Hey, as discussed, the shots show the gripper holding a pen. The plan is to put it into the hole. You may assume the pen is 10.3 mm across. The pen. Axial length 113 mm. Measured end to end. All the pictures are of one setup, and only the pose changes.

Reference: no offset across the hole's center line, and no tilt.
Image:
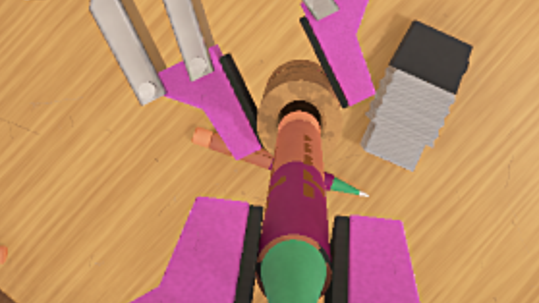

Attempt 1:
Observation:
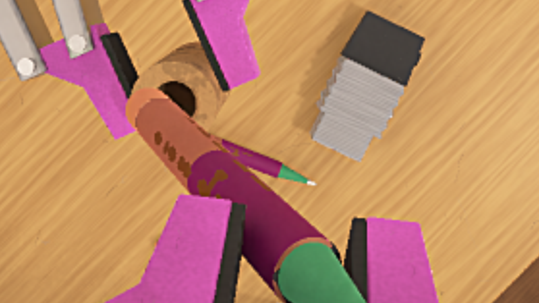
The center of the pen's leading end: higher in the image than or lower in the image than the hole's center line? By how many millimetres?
Higher, 2 mm
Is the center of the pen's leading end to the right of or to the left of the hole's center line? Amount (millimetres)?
Left, 3 mm
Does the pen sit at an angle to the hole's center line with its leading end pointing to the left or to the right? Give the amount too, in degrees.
Left, 26 degrees
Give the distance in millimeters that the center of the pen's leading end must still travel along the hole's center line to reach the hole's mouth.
Hard to tell when looking along the axis: about 2 to 24 mm. A look from the side would help.
